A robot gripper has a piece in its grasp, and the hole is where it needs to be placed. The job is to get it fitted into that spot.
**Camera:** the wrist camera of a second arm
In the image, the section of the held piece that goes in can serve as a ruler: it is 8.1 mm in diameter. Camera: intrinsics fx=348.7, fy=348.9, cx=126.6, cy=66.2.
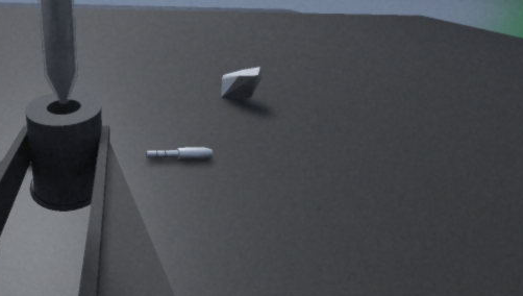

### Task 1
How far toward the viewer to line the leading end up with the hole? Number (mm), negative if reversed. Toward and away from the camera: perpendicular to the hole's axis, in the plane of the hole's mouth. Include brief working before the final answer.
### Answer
Leading end at [63, 102], hole at [63, 106]
Gap along the axis ≈ 16.1 mm
Pushed straight in, it lands at [67, 156]
Its miss has a component of 49.3 px toward the viewer
Scale that way ≈ 1.66 px/mm
Offset = 49.3 / 1.66 = 29.7 mm
Answer: -29.7

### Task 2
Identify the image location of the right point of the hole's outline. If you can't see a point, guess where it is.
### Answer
[81, 105]

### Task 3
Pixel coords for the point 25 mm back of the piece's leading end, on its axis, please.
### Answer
[56, 1]

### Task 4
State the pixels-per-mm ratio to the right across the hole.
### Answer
3.0

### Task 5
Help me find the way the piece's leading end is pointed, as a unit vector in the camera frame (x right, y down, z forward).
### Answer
[0.00, 0.94, 0.35]

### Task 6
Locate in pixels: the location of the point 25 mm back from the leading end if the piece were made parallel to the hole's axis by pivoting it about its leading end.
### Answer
[56, 1]

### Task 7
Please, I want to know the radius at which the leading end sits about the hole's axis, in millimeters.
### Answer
29.7 mm
